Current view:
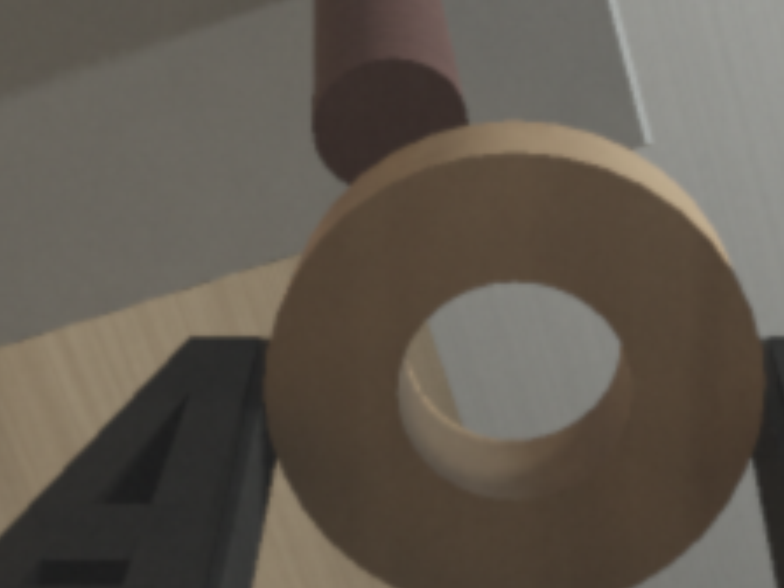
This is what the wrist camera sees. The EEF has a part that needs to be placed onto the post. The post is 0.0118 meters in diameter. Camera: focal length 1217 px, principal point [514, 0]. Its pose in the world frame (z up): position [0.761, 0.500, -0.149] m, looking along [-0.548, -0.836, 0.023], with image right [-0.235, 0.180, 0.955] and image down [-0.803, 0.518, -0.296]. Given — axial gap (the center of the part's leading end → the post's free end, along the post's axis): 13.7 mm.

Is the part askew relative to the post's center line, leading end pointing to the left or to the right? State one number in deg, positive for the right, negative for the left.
+6
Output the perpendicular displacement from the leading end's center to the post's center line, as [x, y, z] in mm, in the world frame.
[11.3, -1.6, -4.6]
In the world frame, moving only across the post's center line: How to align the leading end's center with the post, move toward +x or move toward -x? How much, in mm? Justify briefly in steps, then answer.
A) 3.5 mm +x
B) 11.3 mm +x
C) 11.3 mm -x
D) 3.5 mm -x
Move to the right ≈ -6.2 mm, along [-0.14, 0.02, 0.99]
Move further from the camera ≈ -10.6 mm, along [-0.98, 0.14, -0.14]
x: -6.2 × -0.14 + -10.6 × -0.98 = 11.3 mm
Answer: B
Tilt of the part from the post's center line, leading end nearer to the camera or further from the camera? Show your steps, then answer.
If it were straight, the part would be seen about 40° from end-on
It's seen about 26° from end-on
Its back end leans 40 - 26 = 14° nearer to the camera, so its leading end points further from the camera
Answer: further
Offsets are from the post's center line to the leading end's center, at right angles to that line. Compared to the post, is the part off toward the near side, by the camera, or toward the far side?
Toward the far side, 10.6 mm.
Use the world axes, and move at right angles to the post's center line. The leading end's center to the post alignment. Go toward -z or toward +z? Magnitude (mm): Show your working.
Move to the right ≈ -6.2 mm, along [-0.14, 0.02, 0.99]
Move further from the camera ≈ -10.6 mm, along [-0.98, 0.14, -0.14]
z: -6.2 × 0.99 + -10.6 × -0.14 = -4.7 mm
Answer: -z, 4.7 mm
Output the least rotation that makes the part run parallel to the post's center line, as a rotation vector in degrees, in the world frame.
[4, -1, 15]
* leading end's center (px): [513, 341]
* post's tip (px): [390, 128]
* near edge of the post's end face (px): [378, 59]
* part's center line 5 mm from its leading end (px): [514, 375]
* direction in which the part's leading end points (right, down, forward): [-0.01, -0.18, 0.98]
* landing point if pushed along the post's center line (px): [488, 228]
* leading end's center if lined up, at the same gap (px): [402, 231]
